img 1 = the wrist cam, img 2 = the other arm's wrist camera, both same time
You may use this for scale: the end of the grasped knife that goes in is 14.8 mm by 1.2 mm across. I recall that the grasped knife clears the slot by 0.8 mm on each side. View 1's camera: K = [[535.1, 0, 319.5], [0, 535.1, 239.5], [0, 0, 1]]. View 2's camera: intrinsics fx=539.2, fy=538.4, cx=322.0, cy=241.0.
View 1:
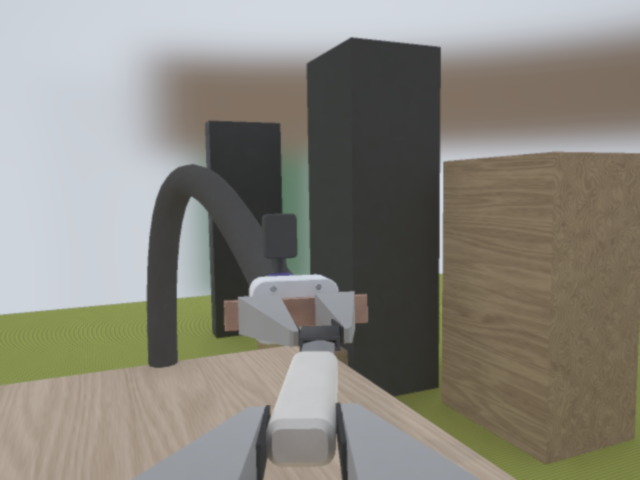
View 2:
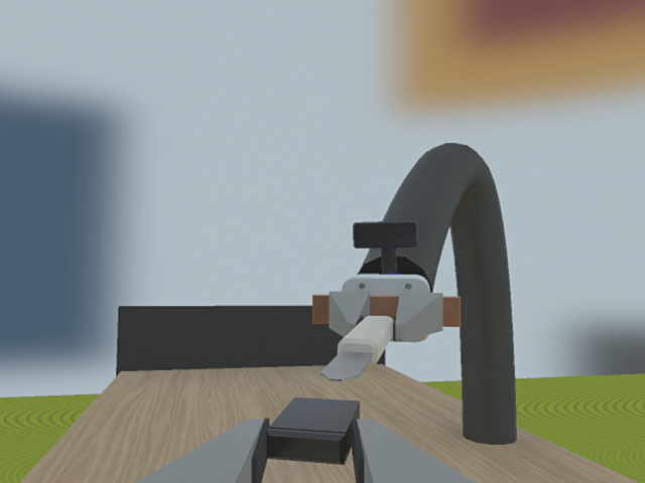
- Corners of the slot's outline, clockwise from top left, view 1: (304, 341), (335, 341), (335, 346), (304, 347)

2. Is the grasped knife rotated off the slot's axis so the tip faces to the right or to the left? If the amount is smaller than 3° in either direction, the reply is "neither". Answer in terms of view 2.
neither

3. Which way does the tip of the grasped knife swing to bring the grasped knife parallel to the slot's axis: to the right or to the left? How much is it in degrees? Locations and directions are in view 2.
Right, 2°
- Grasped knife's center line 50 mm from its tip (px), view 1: (314, 367)
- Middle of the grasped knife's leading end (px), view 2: (335, 380)
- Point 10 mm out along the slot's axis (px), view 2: (332, 401)
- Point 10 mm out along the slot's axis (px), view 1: (319, 348)
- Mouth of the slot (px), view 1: (319, 344)
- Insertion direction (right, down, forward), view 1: [0.01, -0.02, 1.00]
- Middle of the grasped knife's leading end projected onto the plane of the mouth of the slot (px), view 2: (326, 394)

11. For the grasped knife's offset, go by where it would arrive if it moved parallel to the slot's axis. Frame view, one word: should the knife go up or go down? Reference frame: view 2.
down

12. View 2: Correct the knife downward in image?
Yes
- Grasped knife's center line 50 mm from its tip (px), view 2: (357, 352)
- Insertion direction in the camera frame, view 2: [-0.19, 0.00, -0.98]
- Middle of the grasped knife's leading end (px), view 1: (319, 341)
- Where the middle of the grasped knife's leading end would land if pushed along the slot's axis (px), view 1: (320, 333)
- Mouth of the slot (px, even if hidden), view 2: (326, 410)
